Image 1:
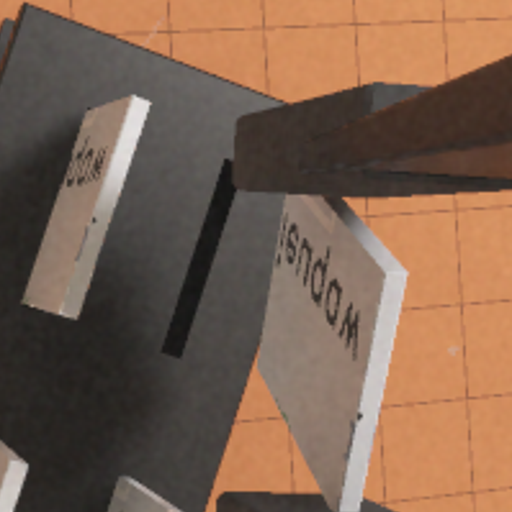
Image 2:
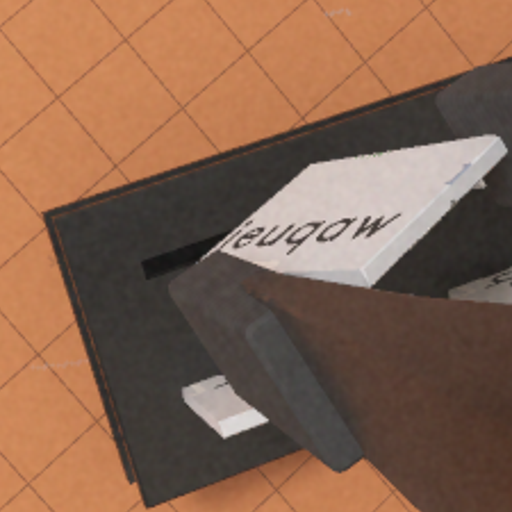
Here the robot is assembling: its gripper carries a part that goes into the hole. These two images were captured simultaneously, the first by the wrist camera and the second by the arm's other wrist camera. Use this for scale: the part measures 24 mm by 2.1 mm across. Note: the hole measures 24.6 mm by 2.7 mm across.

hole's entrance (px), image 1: [202, 258]
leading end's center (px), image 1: [282, 266]
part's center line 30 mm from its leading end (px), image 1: [363, 389]
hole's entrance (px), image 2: [229, 241]
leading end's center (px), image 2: [251, 225]
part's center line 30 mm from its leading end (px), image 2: [426, 207]
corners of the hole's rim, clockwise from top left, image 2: [140, 261], [310, 203], [315, 221], [146, 280]
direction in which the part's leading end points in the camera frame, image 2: [-0.51, 0.13, 0.85]
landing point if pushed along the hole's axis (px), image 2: [217, 217]
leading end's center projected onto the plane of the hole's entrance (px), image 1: [230, 262]
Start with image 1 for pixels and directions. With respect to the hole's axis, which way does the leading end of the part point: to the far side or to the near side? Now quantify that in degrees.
far side, 5 deg
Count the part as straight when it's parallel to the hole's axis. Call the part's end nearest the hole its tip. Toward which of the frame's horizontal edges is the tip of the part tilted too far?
Toward the top edge
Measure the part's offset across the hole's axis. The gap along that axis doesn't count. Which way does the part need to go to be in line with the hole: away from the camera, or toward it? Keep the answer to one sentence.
It needs to go toward the camera.
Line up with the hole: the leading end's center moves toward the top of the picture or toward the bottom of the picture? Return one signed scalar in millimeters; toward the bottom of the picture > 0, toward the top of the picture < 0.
0
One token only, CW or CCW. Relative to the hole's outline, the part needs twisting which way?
CW
